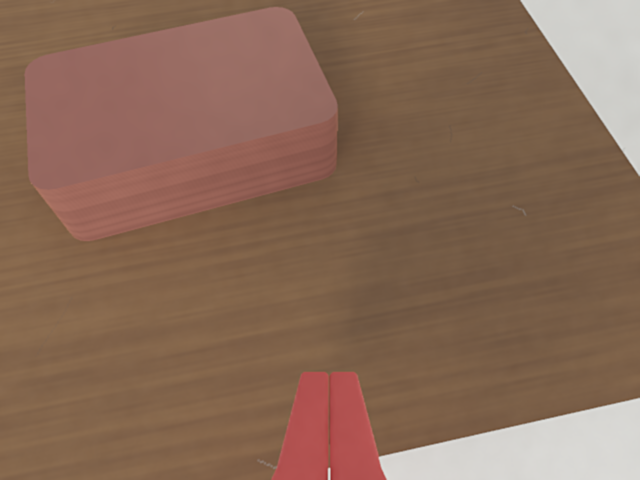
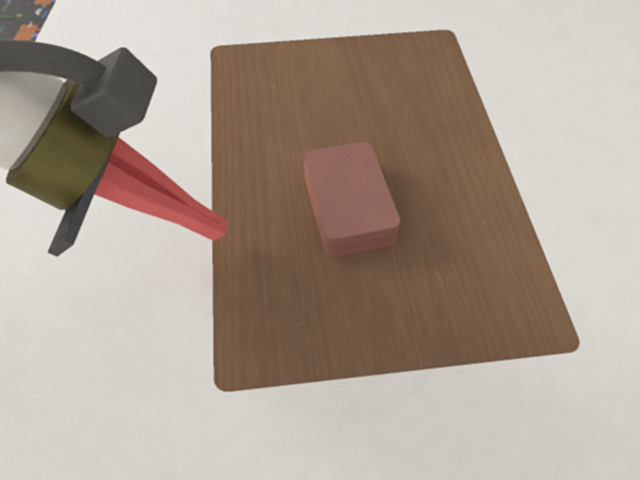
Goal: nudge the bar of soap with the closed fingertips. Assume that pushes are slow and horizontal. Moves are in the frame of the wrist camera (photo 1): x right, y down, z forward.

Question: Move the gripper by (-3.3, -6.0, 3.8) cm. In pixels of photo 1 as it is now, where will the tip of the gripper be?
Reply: (200, 134)

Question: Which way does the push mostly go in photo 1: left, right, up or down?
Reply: up

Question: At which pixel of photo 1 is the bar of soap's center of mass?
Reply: (186, 117)

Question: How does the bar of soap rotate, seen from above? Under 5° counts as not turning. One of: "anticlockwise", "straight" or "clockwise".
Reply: straight
